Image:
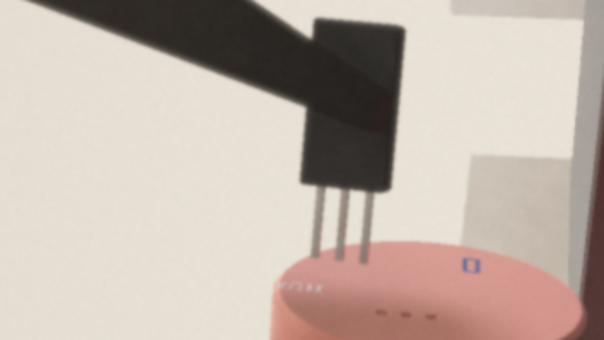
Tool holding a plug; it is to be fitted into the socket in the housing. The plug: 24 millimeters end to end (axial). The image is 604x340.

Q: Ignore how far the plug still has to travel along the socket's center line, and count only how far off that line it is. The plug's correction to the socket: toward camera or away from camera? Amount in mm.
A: Away from camera, 1.2 mm.

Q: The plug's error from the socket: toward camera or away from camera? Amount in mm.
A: Toward camera, 1.2 mm.

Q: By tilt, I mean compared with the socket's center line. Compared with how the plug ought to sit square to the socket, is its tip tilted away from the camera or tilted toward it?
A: Toward it

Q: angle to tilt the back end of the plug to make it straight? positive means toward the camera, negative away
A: +12°

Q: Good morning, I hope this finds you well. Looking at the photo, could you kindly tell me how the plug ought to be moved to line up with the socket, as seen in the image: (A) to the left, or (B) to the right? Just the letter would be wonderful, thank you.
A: B
